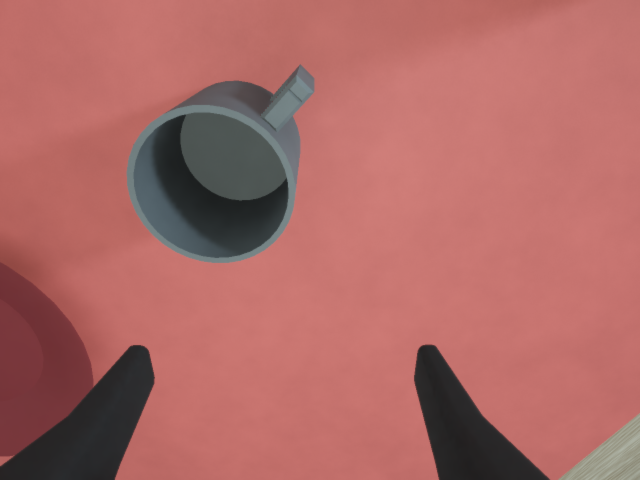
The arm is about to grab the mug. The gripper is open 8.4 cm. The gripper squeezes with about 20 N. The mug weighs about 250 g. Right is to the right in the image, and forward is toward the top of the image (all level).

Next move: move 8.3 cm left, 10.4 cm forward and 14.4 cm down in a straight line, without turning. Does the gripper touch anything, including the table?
No.
